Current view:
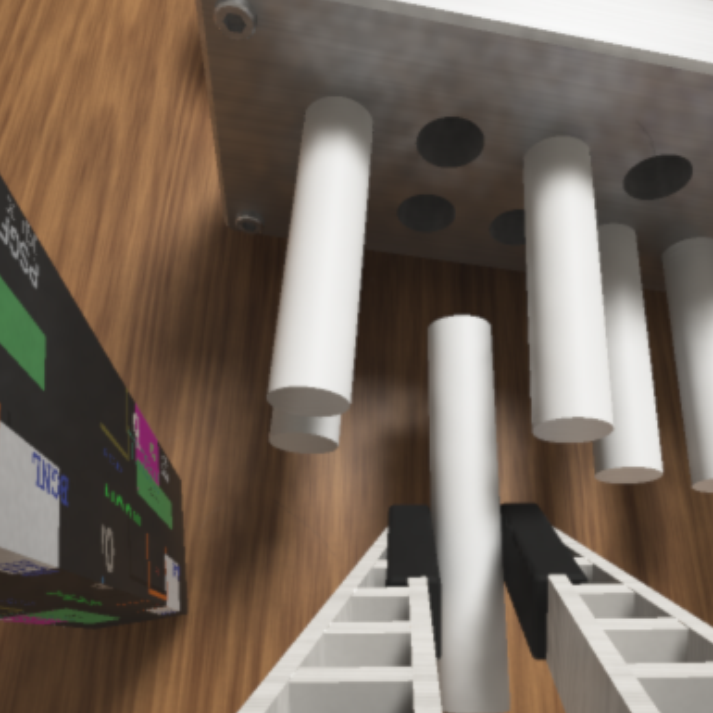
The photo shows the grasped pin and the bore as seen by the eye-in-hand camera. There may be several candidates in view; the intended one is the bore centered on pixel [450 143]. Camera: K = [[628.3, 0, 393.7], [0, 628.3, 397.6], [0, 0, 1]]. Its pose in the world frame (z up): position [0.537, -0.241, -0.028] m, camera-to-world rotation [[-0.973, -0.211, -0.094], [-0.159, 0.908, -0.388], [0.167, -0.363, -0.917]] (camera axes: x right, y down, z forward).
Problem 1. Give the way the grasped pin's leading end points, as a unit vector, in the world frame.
[0.17, -0.98, 0.05]
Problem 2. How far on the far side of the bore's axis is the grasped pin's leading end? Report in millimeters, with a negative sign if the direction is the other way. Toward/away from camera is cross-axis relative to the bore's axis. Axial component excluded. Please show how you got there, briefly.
Leading end at (459, 329), bore at (450, 143)
Gap along the axis ≈ 25.0 mm
Pushed straight in, it lands at (460, 212)
Its miss has a component of 69.2 px further from the camera
Scale that way ≈ 3.94 px/mm
Offset = 69.2 / 3.94 = 17.6 mm
So: 17.6
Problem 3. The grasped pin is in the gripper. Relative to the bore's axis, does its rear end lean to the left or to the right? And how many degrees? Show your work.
Leading end at (459, 329)
50 mm back along its center line: (469, 635)
If it were straight, that would be at (455, 634)
The difference has a component of 14.6 px to the right
At about 6.84 px/mm, that's 14.6 / 6.84 = 2.1 mm
Its rear end leans asin(2.1 / 50) = 2° that way, so its leading end points to the left
So: 2 degrees right
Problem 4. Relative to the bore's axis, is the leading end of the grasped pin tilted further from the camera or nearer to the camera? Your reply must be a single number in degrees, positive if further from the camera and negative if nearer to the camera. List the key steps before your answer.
If it were straight, the grasped pin would be seen about 62° from end-on
It's seen about 65° from end-on
Its rear end leans 65 - 62 = 3° further from the camera, so its leading end points nearer to the camera
So: -3
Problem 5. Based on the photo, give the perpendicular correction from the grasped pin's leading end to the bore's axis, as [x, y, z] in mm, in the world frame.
[6.2, 0.7, 16.5]
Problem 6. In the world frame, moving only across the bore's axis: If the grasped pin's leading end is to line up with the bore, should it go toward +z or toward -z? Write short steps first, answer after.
Move to the right ≈ -2.0 mm, along [-0.96, -0.11, 0.24]
Move further from the camera ≈ -17.5 mm, along [-0.24, -0.03, -0.97]
z: -2.0 × 0.24 + -17.5 × -0.97 = 16.5 mm
So: +z
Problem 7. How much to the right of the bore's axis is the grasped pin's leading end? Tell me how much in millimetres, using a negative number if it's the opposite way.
2.0
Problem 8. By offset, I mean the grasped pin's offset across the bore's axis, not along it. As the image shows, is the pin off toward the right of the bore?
Yes
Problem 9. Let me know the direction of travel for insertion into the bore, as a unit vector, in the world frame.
[0.11, -0.99, 0.00]
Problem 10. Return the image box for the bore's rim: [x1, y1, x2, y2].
[416, 116, 484, 167]
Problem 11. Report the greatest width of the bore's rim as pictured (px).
68
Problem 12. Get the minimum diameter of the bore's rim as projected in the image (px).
51
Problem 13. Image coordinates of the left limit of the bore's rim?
(416, 144)
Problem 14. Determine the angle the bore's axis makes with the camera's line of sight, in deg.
46
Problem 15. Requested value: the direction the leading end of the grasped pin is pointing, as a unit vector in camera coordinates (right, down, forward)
[0.00, -0.95, 0.32]
